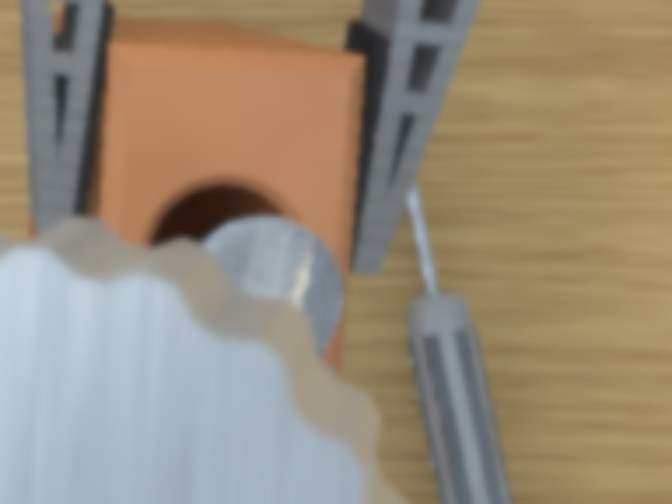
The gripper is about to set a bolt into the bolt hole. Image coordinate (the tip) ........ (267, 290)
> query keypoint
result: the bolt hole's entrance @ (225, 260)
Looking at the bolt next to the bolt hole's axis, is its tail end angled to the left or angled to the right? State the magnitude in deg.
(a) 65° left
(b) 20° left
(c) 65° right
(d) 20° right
b
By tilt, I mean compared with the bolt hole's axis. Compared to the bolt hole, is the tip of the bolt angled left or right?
Right.
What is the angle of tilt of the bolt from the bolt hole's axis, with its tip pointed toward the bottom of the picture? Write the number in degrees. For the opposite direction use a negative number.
1
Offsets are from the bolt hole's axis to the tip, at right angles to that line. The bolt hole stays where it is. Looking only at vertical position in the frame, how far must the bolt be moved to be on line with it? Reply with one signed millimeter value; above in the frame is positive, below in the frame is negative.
+1.2 mm
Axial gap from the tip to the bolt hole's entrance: 14.5 mm
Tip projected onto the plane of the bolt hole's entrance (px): (244, 269)
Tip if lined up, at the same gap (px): (247, 281)
